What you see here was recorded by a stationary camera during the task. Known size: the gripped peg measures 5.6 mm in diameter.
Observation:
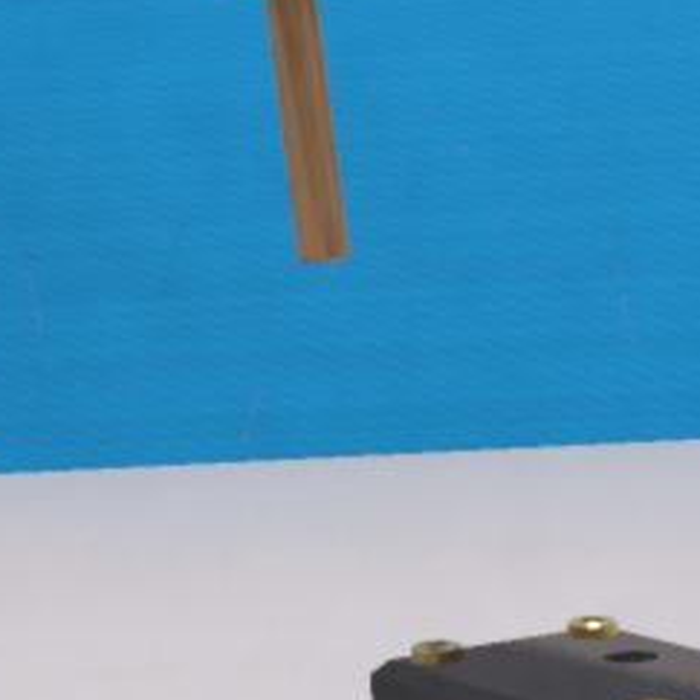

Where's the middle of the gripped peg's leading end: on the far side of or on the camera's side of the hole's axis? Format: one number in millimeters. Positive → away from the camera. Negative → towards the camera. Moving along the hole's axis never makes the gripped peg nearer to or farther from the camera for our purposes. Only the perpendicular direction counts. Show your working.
Tip at [324, 259], hole at [631, 656]
Gap along the axis ≈ 44.0 mm
Pushed straight in, it lands at [345, 654]
Its miss has a component of 16.2 px away from the camera
Scale that way ≈ 1.78 px/mm
Offset = 16.2 / 1.78 = 9.1 mm
=> 9.1
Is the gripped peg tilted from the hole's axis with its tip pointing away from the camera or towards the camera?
Towards
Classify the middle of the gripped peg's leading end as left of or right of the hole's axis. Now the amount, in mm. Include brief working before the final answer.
Tip at [324, 259], hole at [631, 656]
Gap along the axis ≈ 44.0 mm
Pushed straight in, it lands at [345, 654]
Its miss has a component of 285.4 px left
Scale that way ≈ 9.09 px/mm
Offset = 285.4 / 9.09 = 31.4 mm
=> Left, 31.4 mm
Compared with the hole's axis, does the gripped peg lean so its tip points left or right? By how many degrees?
Right, 5 degrees
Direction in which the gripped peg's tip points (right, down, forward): [0.13, 0.99, -0.02]
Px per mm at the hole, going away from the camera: 1.9
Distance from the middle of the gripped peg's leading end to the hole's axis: 32.7 mm
